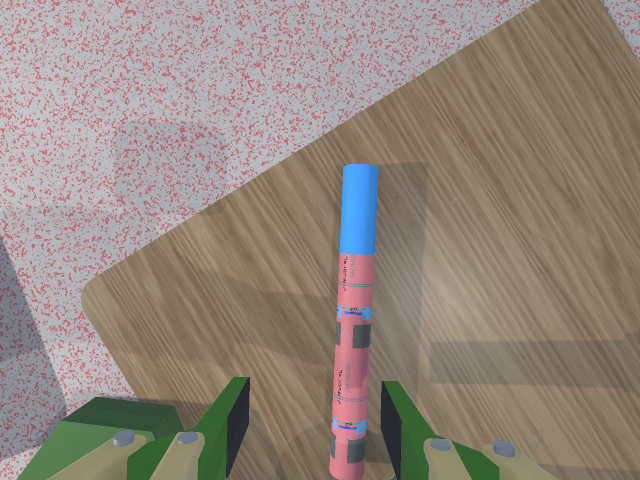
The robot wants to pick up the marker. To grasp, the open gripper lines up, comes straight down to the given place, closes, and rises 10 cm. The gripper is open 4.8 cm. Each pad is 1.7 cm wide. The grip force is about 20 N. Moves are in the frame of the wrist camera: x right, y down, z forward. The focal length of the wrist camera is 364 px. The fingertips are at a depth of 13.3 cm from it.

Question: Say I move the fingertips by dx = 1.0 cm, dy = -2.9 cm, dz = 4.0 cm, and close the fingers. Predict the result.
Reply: It's held firmly, and lifts cleanly.

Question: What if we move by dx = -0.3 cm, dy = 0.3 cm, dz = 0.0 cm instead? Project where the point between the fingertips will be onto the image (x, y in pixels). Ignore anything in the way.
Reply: [305, 410]

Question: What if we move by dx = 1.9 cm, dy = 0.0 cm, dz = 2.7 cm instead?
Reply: [359, 375]

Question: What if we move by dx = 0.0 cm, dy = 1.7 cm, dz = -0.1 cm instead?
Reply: [315, 450]

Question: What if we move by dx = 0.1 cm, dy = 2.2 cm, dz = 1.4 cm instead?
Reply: [319, 441]

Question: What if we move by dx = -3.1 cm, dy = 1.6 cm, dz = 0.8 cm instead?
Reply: [235, 435]

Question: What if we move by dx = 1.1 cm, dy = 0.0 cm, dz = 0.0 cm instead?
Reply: [346, 402]

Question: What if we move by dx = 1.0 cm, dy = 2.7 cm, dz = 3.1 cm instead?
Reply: [337, 432]

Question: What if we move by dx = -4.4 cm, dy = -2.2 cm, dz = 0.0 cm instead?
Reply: [194, 342]
